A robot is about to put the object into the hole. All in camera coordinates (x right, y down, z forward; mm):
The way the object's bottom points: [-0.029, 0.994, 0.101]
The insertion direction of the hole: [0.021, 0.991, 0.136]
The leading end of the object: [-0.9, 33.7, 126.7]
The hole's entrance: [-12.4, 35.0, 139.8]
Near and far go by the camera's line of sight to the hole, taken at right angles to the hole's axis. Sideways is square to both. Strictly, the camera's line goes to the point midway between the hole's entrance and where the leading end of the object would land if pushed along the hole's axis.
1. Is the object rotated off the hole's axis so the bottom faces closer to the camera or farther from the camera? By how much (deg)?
1.8 degrees closer
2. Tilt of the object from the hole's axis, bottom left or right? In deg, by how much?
2.9 degrees left
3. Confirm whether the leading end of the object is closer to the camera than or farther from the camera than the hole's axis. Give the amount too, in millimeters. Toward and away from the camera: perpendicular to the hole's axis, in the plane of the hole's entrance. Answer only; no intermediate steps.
13.5 mm closer
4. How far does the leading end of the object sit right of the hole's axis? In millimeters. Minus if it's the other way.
10.8
